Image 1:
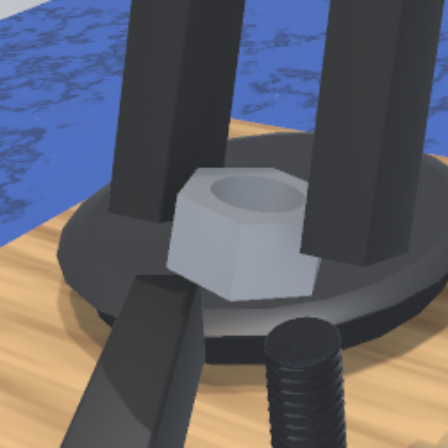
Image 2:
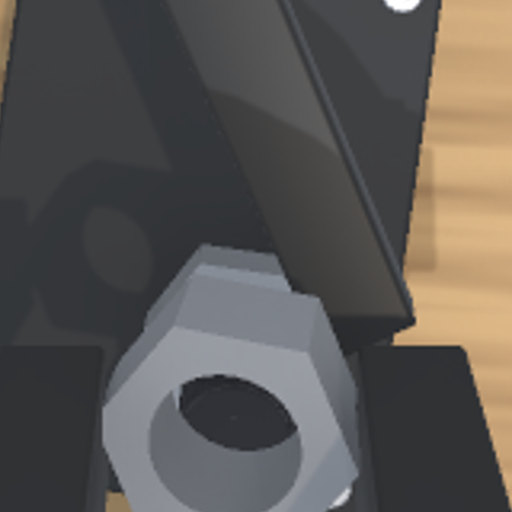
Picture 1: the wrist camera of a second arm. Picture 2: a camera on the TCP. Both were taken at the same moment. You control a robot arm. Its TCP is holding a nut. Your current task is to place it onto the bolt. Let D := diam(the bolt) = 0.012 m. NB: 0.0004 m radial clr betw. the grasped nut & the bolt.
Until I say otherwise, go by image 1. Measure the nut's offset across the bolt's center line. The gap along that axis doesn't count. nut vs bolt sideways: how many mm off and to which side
7 mm, left
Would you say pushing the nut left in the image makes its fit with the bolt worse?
Yes
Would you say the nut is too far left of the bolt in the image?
Yes
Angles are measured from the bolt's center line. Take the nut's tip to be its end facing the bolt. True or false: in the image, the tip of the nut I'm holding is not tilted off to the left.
False
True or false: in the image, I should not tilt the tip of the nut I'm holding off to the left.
True
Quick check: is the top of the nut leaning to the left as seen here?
No.
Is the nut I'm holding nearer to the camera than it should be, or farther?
It's nearer than it should be.
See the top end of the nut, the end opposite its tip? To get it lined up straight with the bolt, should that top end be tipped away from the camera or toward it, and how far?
Toward the camera, 4 degrees.
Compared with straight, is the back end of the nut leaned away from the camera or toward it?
Away from the camera
